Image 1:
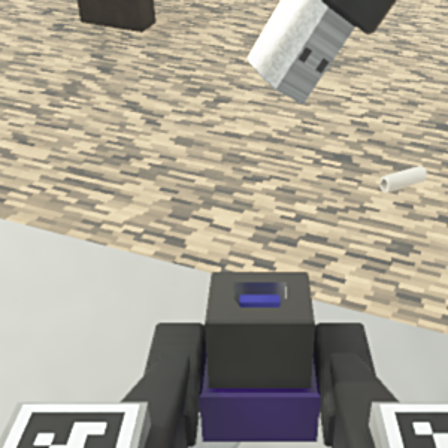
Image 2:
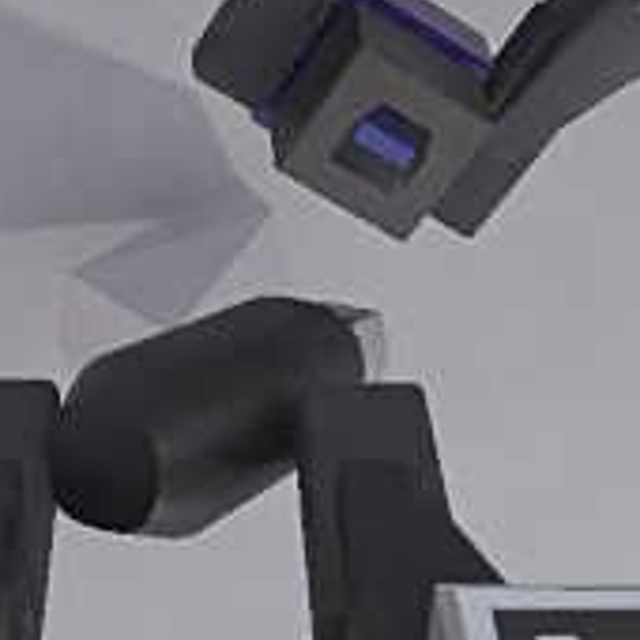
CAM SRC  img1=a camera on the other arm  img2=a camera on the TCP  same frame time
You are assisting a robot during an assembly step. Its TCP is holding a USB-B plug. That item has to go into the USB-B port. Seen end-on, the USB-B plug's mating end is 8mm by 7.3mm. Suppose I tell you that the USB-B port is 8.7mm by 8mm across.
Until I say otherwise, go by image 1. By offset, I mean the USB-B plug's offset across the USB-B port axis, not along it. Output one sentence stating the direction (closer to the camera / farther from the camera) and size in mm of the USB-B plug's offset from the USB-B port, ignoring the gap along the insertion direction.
The USB-B plug is 7.4 mm farther from the camera.
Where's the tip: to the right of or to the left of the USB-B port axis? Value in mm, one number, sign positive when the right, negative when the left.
2.4
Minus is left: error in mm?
2.4 mm
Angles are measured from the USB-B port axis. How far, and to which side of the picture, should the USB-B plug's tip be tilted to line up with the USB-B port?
34° to the right
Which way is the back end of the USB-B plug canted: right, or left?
It's canted right.
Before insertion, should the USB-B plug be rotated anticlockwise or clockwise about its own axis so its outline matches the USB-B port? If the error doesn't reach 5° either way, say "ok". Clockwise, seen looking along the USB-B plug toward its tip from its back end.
clockwise
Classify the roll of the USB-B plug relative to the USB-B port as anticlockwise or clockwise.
anticlockwise
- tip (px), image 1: (277, 84)
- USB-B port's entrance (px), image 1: (259, 294)
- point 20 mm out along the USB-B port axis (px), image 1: (259, 170)
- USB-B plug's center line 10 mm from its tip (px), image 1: (320, 17)
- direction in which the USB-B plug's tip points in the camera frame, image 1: [-0.55, 0.67, 0.50]
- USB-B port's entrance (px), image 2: (385, 148)
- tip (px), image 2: (347, 345)
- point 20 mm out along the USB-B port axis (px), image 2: (407, 242)
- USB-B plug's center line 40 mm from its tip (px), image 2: (119, 459)
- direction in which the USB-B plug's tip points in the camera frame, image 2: [0.46, -0.27, 0.85]
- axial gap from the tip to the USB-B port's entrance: 29.8 mm
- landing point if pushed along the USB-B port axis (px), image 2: (323, 193)
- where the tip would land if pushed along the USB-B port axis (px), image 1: (274, 272)
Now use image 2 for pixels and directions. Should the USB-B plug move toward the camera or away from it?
toward
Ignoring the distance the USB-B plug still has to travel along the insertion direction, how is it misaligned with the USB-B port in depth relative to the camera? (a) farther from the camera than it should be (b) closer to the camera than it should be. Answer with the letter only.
a
